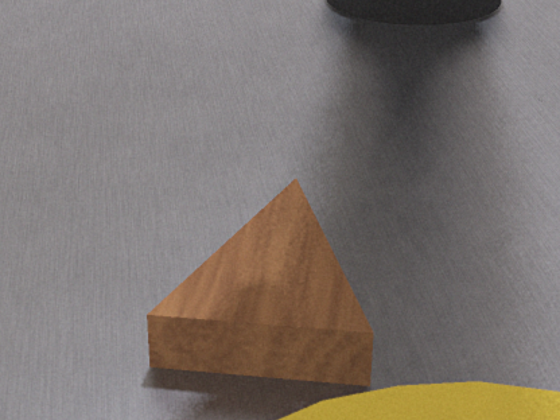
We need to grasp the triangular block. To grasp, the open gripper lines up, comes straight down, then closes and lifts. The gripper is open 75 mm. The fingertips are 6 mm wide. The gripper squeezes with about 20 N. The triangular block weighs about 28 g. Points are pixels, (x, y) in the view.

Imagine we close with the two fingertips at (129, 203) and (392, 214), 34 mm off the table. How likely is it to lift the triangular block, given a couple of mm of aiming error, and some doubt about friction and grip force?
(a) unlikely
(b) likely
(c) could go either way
a
